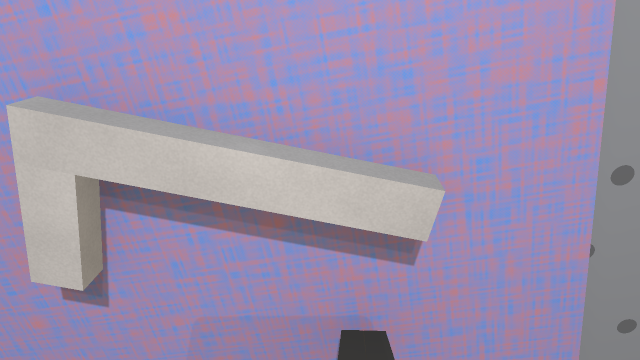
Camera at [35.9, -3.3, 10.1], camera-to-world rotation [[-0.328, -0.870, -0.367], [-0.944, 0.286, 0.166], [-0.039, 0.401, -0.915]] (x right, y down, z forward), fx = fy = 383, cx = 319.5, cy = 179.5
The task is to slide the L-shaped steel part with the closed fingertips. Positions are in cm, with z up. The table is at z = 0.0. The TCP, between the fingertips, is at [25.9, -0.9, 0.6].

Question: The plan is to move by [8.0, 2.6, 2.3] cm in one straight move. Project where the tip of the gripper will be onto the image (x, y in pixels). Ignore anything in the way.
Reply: [138, 194]

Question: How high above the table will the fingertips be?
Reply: 3.0 cm

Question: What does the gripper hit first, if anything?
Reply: Nothing

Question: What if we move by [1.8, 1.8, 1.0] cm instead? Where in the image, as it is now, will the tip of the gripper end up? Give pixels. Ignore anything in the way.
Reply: [289, 346]
